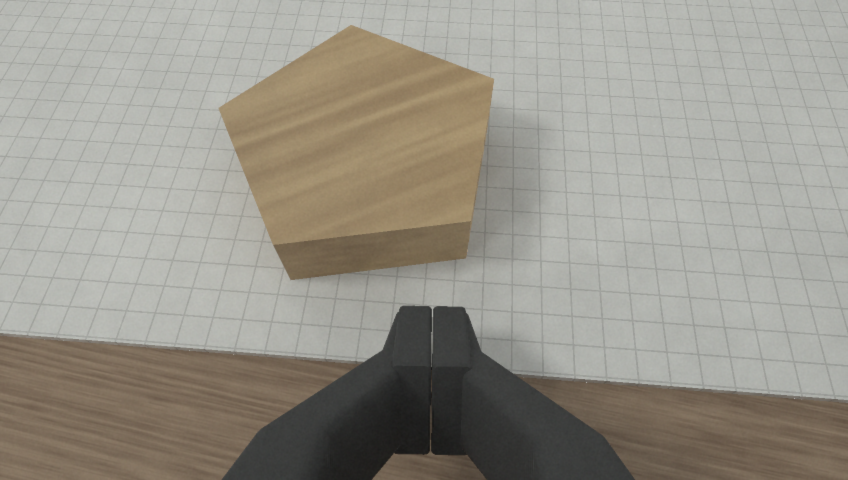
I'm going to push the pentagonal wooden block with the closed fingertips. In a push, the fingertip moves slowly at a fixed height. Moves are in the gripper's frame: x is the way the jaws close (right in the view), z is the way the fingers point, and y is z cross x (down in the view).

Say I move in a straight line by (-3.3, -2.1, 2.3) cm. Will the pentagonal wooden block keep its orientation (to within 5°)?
No.

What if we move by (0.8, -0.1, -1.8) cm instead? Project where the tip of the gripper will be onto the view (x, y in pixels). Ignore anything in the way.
(469, 381)

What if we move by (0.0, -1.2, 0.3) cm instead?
(432, 296)

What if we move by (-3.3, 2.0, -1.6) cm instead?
(293, 453)
